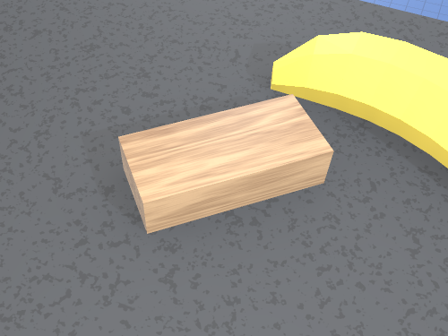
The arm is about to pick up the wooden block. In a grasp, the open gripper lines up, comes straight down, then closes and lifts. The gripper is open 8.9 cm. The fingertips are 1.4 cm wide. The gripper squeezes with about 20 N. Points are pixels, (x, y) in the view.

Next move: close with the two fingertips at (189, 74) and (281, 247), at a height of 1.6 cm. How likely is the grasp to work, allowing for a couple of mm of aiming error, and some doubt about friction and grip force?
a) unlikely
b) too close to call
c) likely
b
